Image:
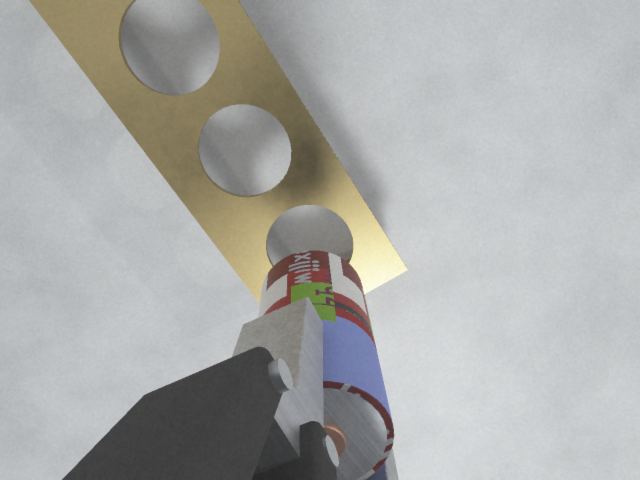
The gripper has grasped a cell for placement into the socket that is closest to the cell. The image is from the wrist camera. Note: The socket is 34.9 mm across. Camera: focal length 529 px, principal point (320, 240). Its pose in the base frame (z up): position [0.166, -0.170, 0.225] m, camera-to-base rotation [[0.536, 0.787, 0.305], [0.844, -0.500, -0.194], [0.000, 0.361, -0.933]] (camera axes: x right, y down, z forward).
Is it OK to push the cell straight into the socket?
Not yet. Tilt the cell's back end 2° left and 4° closer to the camera, pivoting on its tip. Move the cell 2 mm left. Then slide it straight in.
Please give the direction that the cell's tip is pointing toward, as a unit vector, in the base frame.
[-0.08, 0.01, -1.00]
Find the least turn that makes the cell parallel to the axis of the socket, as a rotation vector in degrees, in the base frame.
[0, -5, 0]
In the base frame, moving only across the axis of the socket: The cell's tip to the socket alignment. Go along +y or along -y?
-y
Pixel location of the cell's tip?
(312, 295)
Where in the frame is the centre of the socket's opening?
(309, 246)
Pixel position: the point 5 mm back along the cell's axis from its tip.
(312, 303)
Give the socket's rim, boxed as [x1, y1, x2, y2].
[265, 205, 353, 286]
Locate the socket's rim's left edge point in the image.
(265, 245)
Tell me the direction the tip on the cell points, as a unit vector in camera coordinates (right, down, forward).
[-0.04, -0.43, 0.90]
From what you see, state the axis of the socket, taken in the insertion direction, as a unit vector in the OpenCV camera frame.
[0.00, -0.36, 0.93]
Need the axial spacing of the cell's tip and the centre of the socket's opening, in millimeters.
42 mm
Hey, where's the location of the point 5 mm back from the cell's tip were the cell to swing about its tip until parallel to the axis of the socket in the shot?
(312, 302)
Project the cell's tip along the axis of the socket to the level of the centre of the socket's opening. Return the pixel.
(313, 246)
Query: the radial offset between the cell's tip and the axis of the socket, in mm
2 mm
